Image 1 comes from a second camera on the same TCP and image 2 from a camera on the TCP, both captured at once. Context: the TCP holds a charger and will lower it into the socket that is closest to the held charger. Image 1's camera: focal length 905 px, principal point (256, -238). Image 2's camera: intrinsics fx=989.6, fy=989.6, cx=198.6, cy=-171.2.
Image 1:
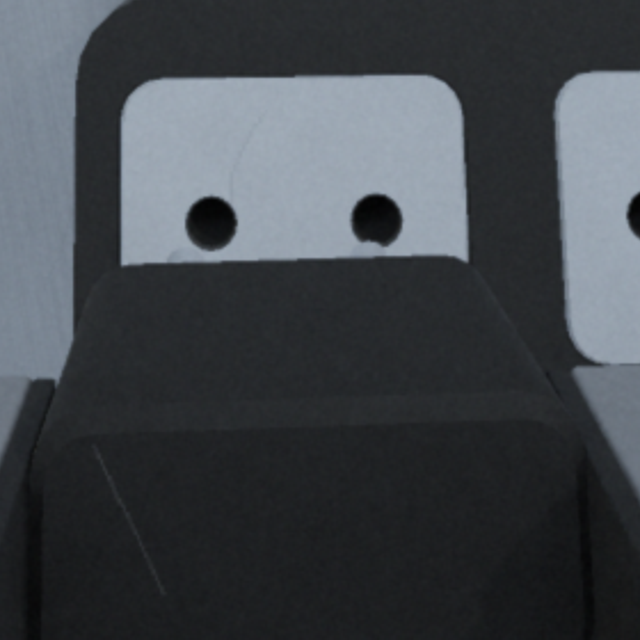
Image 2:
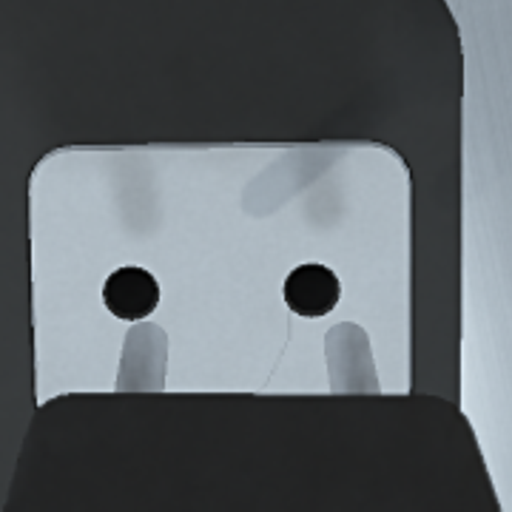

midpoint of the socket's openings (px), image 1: (293, 222)
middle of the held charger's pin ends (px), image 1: (277, 264)
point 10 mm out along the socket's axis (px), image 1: (297, 258)
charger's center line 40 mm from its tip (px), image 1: (311, 541)
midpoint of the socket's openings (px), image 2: (221, 291)
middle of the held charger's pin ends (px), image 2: (245, 339)
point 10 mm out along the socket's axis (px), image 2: (223, 349)
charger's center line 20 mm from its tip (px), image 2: (249, 499)
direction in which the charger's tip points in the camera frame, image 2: [0.03, -0.09, 1.00]
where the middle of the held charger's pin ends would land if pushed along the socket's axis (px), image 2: (241, 284)
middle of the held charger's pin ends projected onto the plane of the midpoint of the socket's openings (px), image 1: (275, 229)

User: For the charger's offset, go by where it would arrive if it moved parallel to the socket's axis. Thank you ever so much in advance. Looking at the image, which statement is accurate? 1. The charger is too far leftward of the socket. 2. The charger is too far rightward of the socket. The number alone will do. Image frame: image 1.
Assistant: 1

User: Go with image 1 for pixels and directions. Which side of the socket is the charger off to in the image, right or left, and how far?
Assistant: Left, 2 mm

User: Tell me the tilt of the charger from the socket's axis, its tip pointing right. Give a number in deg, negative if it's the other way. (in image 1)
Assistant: -2

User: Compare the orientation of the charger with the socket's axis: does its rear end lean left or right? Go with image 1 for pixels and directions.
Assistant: right

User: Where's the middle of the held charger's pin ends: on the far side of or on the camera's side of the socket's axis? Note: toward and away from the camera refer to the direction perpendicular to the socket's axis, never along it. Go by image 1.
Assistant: far side

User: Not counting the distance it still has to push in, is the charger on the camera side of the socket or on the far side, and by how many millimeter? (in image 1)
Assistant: On the far side, 1 mm.
